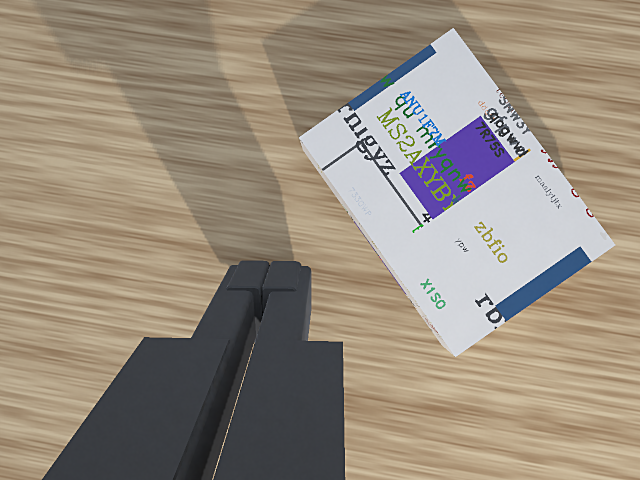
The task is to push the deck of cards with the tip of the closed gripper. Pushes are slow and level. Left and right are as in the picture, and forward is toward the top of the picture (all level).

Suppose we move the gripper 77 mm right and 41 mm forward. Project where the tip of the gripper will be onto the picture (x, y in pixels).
(478, 177)

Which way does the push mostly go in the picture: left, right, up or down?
right

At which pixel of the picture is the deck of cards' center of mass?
(447, 194)

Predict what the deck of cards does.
It slides along with almost no turn.

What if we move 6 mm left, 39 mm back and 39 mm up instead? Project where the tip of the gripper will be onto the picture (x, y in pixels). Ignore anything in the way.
(230, 438)

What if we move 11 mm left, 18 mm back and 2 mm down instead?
(244, 334)
